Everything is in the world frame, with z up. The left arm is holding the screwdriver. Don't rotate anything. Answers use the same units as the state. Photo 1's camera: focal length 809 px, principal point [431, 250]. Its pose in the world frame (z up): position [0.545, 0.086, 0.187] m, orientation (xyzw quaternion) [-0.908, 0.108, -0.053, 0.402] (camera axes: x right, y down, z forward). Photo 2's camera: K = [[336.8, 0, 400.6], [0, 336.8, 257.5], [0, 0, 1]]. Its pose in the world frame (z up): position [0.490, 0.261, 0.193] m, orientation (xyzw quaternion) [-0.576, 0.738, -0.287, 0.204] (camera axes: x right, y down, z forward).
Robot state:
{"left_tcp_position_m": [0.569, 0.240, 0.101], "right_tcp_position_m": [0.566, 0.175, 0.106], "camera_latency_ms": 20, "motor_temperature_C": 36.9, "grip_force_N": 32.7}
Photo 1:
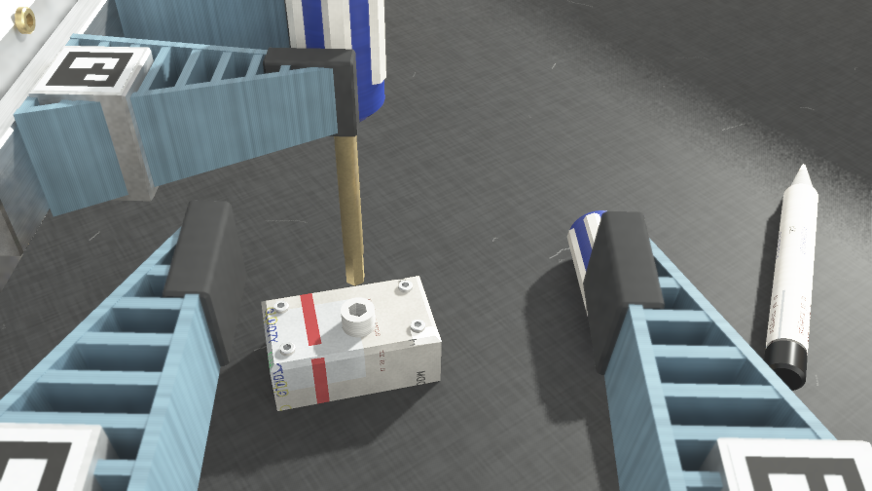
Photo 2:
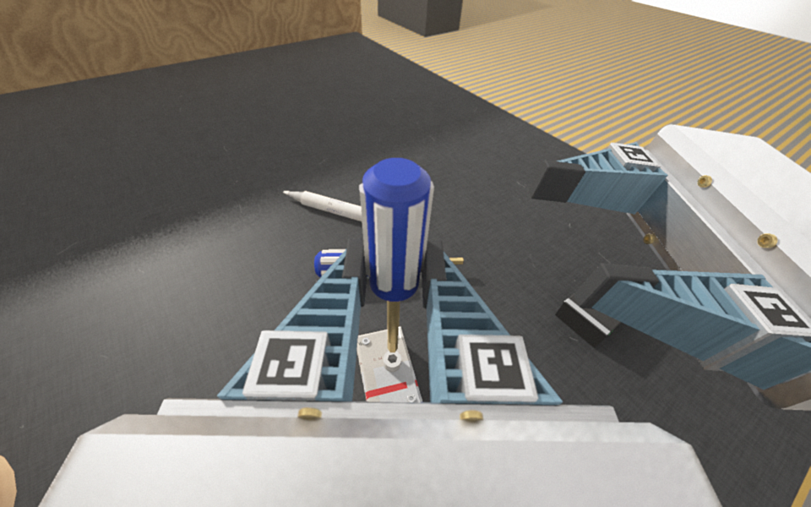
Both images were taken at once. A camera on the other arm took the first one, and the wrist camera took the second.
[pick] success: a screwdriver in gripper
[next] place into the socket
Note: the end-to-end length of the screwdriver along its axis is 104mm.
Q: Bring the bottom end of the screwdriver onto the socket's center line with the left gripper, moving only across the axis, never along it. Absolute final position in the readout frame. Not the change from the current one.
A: [0.569, 0.240, 0.101]

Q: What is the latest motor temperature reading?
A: 36.9 C

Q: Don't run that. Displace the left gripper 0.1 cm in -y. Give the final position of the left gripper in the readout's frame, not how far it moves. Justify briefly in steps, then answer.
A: Now at [0.569, 0.240, 0.101]
Move by [0.000, -0.001, 0.000]
x: 0.569 + 0.000 = 0.569
y: 0.240 - 0.001 = 0.239
z: 0.101 + 0.000 = 0.101
Answer: [0.569, 0.239, 0.101]
